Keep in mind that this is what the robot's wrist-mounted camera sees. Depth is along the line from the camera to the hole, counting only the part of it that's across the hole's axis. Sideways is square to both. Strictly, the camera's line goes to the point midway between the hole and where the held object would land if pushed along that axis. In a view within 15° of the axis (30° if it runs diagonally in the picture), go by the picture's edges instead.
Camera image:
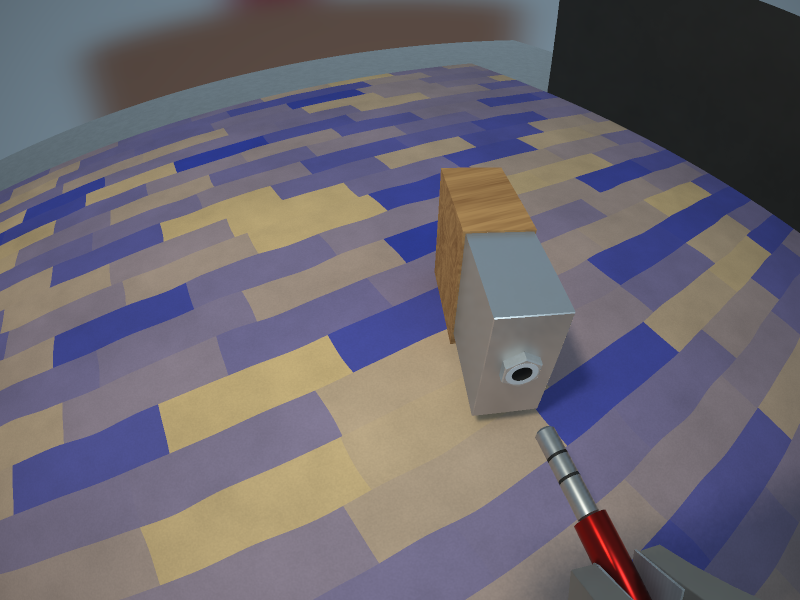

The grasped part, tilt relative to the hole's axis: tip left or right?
left
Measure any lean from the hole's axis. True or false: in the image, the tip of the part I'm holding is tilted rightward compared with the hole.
False
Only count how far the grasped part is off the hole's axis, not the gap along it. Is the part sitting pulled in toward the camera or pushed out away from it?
Pushed out away from the camera, 4 mm.
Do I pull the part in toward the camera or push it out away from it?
Pull it in toward the camera, 4 mm.
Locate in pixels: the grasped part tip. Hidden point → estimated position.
(543, 430)
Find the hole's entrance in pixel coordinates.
(522, 374)
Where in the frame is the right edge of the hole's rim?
(532, 370)
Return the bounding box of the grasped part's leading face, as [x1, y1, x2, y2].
[536, 425, 550, 434]
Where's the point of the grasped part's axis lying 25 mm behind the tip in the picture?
(581, 503)
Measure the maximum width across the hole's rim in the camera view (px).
22
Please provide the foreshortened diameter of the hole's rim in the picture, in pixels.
12
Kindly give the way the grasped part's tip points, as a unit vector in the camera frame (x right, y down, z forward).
[-0.28, -0.65, 0.71]
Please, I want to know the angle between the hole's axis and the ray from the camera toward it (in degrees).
56
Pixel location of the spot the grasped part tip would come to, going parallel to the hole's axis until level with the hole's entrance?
(527, 379)
